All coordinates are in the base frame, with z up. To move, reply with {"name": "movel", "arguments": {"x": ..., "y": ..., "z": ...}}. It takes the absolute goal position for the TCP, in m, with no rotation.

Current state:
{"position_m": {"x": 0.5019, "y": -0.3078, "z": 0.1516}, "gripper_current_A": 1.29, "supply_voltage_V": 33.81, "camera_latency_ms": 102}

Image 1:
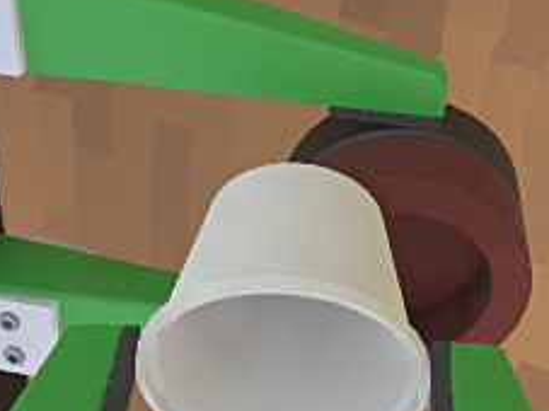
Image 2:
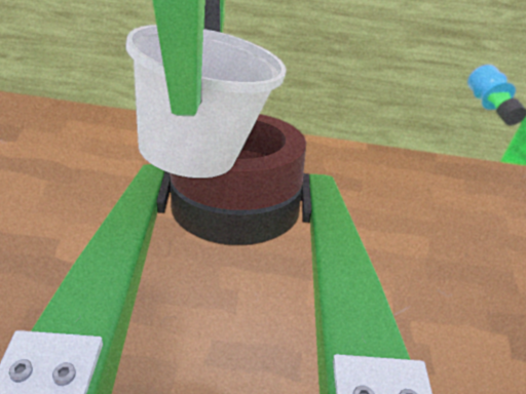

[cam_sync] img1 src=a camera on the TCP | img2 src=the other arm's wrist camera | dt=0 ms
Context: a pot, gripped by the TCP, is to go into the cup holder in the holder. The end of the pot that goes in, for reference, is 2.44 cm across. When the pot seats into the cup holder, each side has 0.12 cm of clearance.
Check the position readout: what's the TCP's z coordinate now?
0.1516 m
